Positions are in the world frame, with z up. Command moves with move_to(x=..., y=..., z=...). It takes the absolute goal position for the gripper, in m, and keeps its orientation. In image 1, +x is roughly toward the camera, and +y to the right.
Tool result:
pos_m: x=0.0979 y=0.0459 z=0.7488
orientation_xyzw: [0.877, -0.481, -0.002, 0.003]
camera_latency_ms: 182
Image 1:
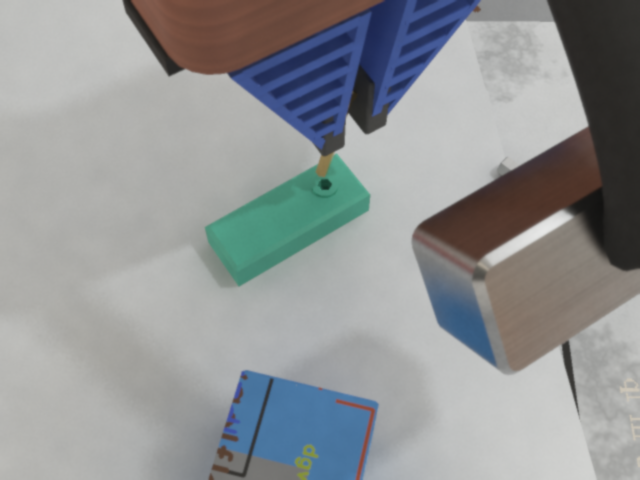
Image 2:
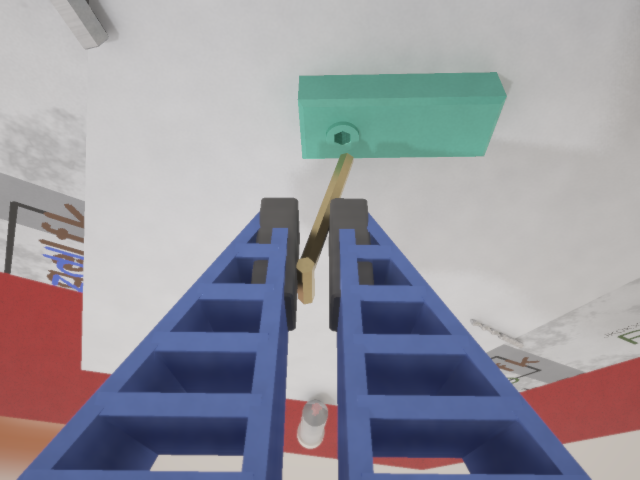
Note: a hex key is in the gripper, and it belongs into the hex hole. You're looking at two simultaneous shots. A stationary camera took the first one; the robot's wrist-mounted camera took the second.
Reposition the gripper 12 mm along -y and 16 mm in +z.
move_to(x=0.0979, y=0.0339, z=0.7648)
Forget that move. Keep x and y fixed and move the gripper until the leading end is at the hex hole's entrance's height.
move_to(x=0.0979, y=0.0459, z=0.7417)
